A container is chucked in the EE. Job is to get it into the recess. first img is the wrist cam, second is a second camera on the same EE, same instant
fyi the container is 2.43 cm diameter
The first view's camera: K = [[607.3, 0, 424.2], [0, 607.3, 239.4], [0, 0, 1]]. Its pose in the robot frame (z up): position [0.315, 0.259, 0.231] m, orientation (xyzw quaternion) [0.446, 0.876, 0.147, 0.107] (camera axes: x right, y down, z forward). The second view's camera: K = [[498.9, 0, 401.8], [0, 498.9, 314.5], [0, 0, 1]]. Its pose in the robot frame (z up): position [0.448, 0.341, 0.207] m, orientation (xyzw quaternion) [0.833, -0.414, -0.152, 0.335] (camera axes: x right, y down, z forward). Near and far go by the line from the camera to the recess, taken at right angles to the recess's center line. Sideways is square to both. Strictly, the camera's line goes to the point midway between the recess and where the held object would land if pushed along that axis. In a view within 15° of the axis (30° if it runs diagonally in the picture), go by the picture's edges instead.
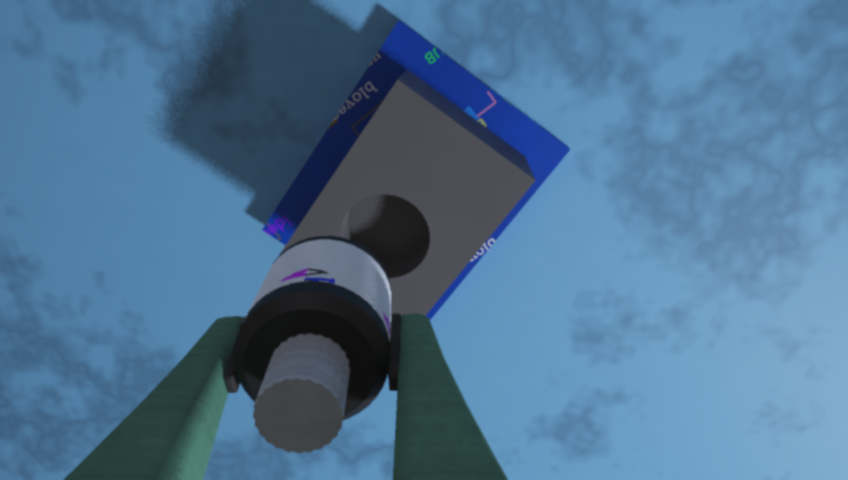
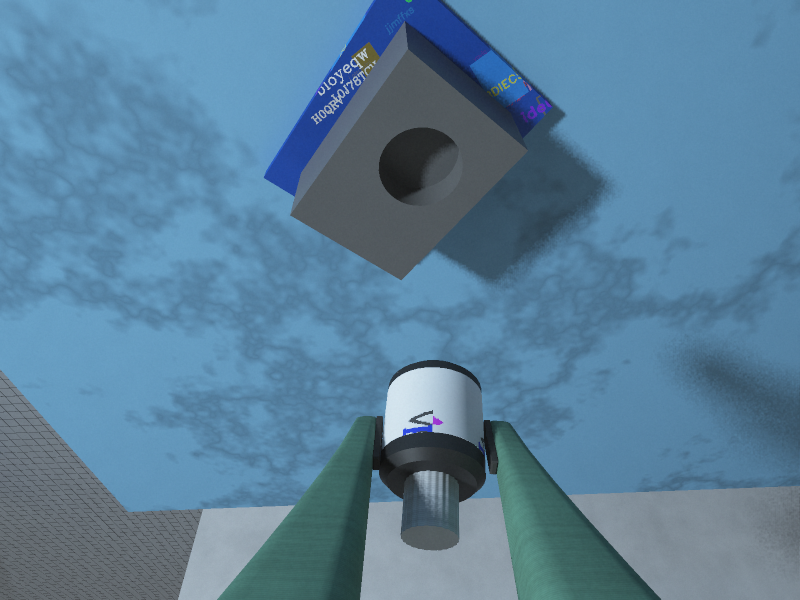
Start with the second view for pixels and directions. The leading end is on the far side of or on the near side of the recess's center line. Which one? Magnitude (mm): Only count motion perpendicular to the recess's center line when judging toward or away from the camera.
Far side, 20 mm
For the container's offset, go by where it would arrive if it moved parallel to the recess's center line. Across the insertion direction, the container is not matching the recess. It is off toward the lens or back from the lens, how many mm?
Back from the lens, 20 mm.
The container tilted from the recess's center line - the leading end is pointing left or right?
Right
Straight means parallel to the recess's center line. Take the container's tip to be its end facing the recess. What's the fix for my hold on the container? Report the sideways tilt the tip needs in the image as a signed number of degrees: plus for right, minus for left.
-6°
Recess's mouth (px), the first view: (385, 237)
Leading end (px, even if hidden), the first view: (329, 289)
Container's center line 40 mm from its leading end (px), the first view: (298, 415)
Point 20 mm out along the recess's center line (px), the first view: (377, 260)
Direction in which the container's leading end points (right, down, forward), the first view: [-0.04, -0.35, 0.94]
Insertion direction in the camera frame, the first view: [0.06, -0.35, 0.93]
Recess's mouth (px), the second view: (420, 168)
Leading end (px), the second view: (434, 385)
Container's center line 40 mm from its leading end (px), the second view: (429, 537)
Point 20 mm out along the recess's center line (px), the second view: (423, 197)
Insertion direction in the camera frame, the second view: [-0.02, -0.68, 0.73]
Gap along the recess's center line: 83 mm
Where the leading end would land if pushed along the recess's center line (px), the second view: (419, 216)
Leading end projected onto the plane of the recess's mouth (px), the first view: (381, 180)
